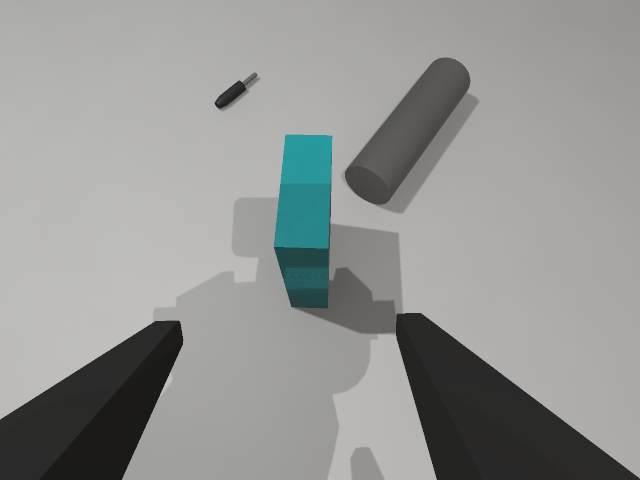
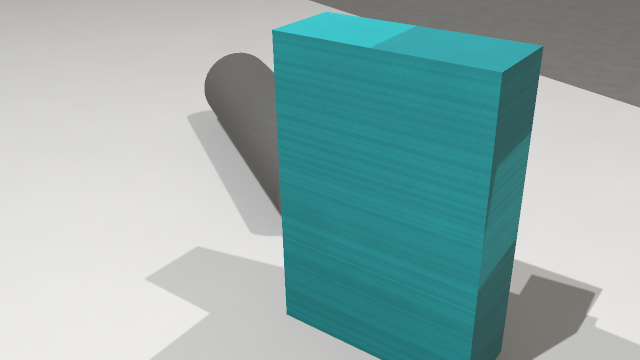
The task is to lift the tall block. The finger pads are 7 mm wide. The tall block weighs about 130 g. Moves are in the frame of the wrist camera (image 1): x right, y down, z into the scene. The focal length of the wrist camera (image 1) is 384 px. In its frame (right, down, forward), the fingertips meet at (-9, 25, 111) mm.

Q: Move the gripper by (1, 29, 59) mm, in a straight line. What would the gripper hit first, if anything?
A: Nothing

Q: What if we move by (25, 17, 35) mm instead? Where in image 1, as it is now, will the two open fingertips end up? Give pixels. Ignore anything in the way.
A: (280, 352) and (443, 347)

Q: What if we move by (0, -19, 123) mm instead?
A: (254, 252) and (356, 249)
